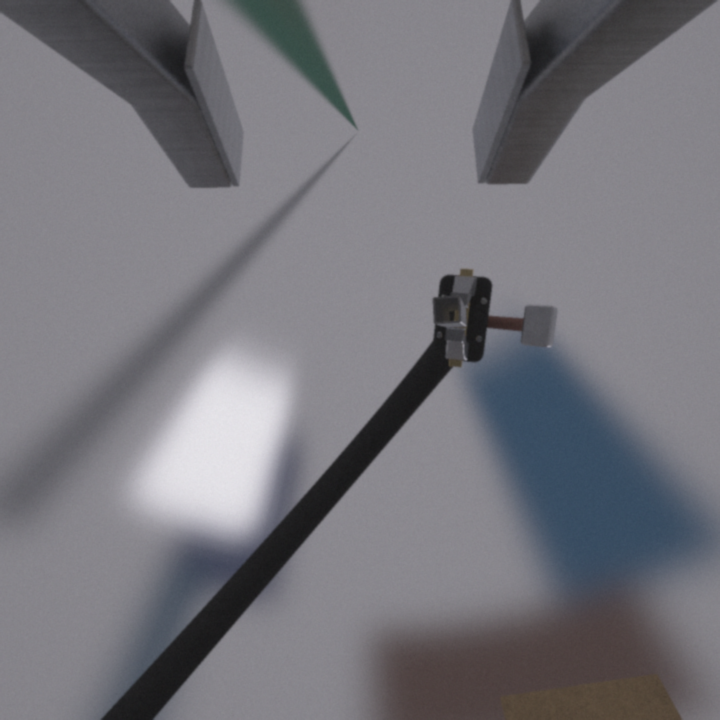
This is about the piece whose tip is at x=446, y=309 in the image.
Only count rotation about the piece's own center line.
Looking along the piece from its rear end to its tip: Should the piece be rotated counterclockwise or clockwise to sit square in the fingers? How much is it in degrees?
9° counterclockwise
